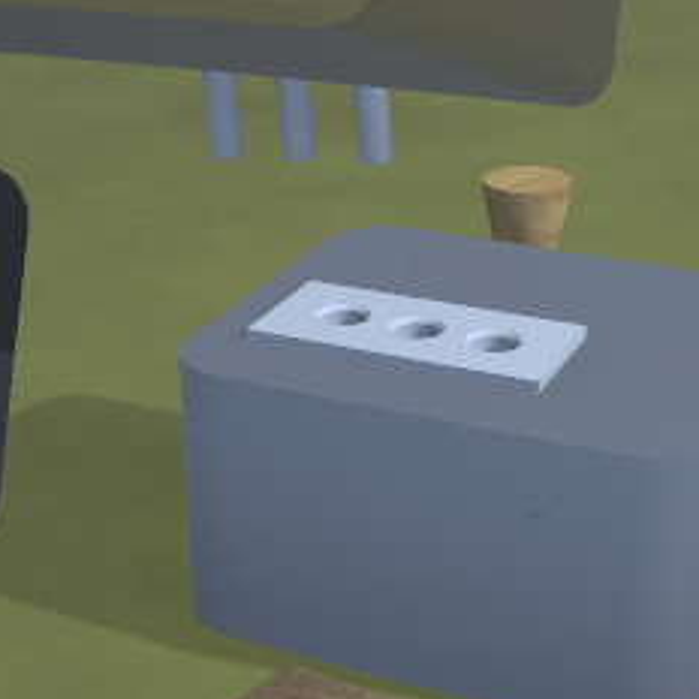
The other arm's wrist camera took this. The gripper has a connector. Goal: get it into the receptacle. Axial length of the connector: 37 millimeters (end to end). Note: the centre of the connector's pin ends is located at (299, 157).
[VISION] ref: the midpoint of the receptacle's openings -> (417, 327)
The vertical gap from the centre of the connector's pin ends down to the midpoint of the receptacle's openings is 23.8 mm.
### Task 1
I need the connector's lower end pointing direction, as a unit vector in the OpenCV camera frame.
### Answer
[0.08, 0.95, 0.30]
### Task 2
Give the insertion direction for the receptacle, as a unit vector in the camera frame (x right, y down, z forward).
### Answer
[0.01, 0.94, 0.35]
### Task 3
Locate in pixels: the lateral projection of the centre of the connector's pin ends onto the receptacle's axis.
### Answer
(418, 172)
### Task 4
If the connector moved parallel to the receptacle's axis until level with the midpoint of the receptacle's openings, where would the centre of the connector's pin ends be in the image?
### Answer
(302, 308)
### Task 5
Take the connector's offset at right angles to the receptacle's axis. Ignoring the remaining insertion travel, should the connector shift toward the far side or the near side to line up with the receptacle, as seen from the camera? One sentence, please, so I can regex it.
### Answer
It should shift toward the near side.
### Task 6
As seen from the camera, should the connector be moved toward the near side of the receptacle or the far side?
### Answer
near
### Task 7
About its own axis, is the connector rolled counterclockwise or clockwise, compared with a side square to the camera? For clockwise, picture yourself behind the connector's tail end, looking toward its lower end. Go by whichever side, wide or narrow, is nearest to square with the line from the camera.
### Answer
clockwise
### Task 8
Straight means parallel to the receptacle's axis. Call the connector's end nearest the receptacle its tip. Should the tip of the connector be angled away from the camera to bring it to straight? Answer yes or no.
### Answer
yes
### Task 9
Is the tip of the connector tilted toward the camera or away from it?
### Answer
toward
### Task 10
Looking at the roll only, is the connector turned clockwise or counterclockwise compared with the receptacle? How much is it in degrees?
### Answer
counterclockwise, 2.1 deg
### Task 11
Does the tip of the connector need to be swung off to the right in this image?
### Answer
No.
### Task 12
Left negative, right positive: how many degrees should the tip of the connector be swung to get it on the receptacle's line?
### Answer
-4.1°
